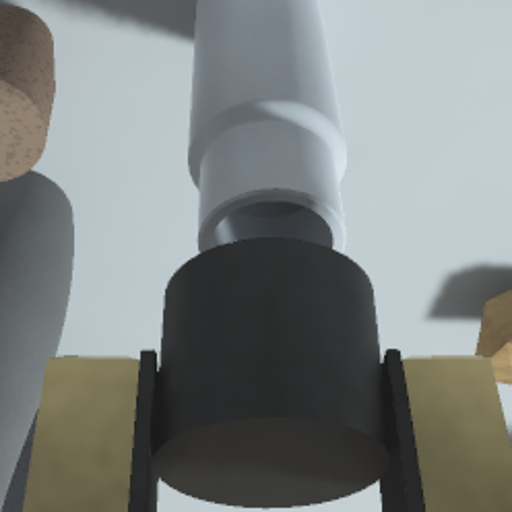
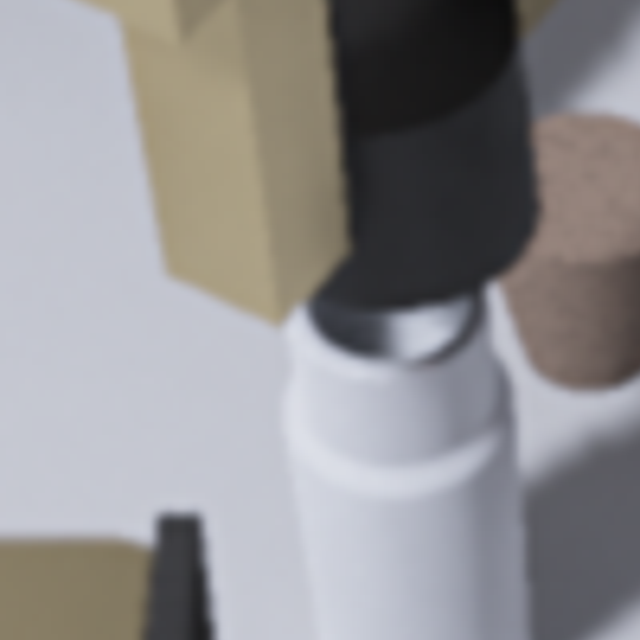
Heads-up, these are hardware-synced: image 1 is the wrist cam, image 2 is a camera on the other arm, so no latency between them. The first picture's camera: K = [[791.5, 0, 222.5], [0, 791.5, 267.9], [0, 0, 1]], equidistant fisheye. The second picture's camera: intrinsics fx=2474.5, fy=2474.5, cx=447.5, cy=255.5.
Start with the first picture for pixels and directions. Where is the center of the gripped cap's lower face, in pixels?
[269, 301]
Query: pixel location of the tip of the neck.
[272, 245]
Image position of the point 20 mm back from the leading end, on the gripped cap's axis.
[271, 449]
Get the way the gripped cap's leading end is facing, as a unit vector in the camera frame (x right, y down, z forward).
[0.02, -0.80, 0.60]
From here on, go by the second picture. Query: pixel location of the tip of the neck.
[387, 296]
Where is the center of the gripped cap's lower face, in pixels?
[406, 216]
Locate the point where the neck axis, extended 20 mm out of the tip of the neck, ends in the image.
[371, 156]
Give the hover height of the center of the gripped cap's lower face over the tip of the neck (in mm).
12.2 mm
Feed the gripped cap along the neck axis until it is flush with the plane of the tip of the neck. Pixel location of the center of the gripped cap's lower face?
[415, 299]
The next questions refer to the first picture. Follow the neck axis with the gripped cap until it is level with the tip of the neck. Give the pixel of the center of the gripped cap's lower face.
[266, 231]
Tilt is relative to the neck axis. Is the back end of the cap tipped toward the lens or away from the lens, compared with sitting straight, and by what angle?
Away from the lens, 4°
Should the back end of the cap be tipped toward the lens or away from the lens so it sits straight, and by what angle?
Toward the lens, 4°
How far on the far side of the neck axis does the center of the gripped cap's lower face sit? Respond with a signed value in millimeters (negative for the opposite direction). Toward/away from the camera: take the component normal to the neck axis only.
-2.7
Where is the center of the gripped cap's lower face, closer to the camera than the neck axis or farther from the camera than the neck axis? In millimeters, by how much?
Closer, 2.7 mm
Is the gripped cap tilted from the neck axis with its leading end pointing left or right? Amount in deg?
Right, 1 degree
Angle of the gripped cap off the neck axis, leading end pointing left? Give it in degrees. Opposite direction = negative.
-1
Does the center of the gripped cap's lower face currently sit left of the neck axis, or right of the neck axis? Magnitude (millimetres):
Left, 0.8 mm
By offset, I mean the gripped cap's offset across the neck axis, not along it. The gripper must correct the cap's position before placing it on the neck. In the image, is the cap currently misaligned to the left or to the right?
To the left
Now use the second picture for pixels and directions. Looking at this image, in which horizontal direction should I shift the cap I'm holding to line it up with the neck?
To the left.
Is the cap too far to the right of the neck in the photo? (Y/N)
Y
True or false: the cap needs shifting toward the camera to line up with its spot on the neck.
False
